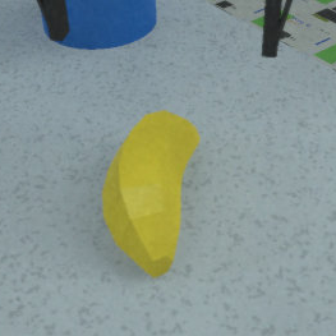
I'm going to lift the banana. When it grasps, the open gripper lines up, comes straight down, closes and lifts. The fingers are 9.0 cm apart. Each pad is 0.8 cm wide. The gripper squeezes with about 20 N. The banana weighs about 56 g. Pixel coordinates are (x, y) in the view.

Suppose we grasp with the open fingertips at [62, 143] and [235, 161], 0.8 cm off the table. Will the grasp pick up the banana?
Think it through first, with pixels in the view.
Way in: clear.
The fingers overlap it by 2.2 cm from their tips.
Width at the pads: 3.4 cm
Once gripped, the pads press on it head-on.
Weight: about 56 g
Center of mass: [151, 175], 2.4 cm horizontally from the middle of where it's gripped
The pads can hold that.
Answer: Yes.
